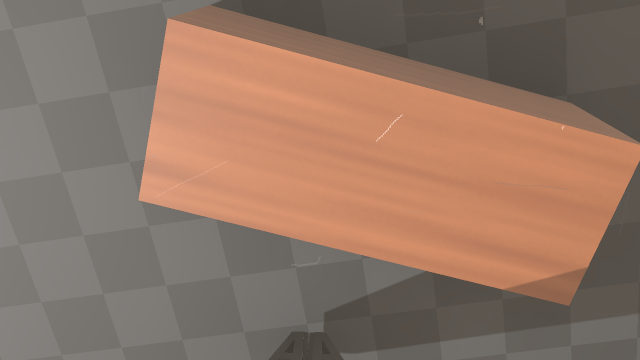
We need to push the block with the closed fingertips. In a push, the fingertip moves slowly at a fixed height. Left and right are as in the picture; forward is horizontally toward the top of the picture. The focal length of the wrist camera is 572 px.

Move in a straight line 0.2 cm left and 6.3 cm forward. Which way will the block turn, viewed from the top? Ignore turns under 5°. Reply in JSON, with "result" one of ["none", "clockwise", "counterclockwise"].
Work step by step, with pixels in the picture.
The push goes from (308, 352) to (298, 136).
In the picture, it goes mostly up.
The center of mass is at (378, 146). Projected to the push's height, it's at (374, 130).
The push's line passes left of the center of mass.
Pushing up, left of the center of mass, turns it clockwise.
Answer: {"result": "clockwise"}

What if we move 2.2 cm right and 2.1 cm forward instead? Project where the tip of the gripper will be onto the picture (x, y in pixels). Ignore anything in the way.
(390, 288)

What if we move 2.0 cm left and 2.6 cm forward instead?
(234, 268)
